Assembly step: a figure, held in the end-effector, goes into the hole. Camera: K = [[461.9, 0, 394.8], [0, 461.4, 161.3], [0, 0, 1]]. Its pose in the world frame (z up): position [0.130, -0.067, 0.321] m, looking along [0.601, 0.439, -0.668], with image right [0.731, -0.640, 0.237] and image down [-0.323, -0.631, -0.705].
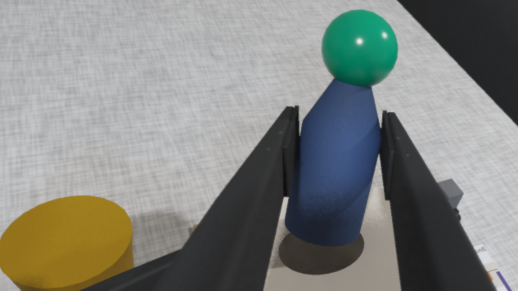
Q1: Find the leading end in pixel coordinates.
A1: (322,227)

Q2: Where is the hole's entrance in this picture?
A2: (321,245)

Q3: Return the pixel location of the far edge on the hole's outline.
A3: (319,221)

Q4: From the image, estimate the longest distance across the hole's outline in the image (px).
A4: 86

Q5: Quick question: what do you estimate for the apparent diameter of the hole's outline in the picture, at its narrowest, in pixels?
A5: 53

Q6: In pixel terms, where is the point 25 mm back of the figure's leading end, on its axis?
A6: (336,157)

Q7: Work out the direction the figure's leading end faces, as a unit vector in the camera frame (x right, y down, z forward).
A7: [-0.23, 0.92, 0.30]

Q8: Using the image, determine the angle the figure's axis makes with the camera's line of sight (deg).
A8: 63

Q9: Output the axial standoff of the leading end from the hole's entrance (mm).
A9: 3.6

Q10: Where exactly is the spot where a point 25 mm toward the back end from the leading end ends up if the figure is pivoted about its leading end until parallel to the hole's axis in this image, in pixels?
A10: (316,161)

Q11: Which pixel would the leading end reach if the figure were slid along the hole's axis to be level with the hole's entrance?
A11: (323,236)

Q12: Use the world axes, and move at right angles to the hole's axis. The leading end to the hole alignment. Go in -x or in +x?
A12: -x

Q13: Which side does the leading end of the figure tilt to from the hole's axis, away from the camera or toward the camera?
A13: Toward

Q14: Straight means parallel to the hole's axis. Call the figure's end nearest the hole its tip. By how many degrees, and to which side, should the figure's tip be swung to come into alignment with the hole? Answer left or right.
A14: 15 degrees, right

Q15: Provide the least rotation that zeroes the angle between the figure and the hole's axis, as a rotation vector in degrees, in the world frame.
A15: [-2, -16, 6]

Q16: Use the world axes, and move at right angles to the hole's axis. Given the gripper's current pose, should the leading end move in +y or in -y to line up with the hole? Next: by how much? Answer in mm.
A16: 3.7 mm -y

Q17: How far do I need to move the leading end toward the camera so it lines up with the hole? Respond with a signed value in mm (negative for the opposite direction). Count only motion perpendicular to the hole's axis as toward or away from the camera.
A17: 5.1

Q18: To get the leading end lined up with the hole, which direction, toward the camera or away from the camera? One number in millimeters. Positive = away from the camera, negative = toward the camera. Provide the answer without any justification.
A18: -5.1

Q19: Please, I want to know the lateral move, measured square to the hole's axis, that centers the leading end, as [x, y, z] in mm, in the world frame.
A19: [-3.3, -3.7, 1.4]

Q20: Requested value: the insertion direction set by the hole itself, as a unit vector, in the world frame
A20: [0.00, -0.35, -0.94]
